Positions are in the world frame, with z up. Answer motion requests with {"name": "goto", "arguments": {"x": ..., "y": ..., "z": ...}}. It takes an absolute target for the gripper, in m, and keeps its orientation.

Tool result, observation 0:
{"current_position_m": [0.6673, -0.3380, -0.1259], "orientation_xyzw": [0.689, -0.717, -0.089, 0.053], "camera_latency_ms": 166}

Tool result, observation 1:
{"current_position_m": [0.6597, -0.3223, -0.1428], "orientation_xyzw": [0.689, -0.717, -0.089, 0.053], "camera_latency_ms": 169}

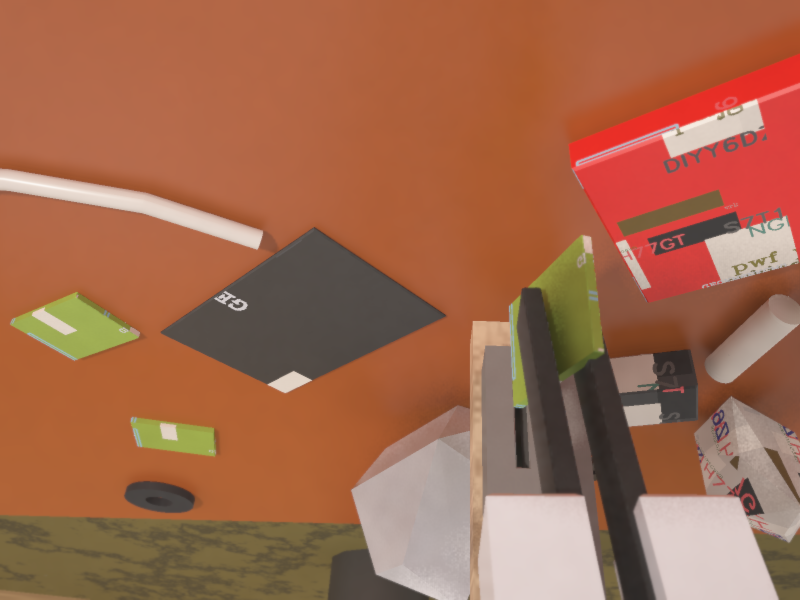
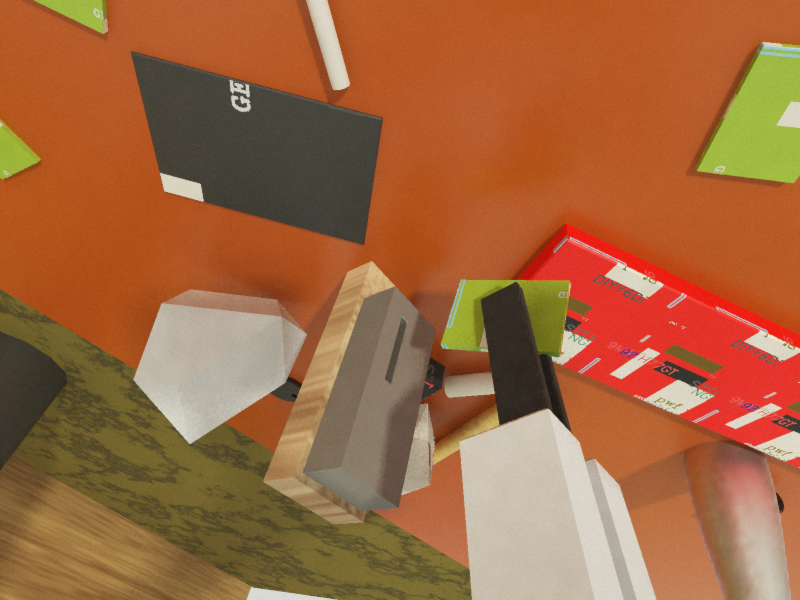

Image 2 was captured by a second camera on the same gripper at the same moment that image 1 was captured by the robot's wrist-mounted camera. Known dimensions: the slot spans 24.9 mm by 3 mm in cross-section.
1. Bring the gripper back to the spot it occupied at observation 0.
{"name": "goto", "arguments": {"x": 0.6673, "y": -0.3380, "z": -0.1259}}
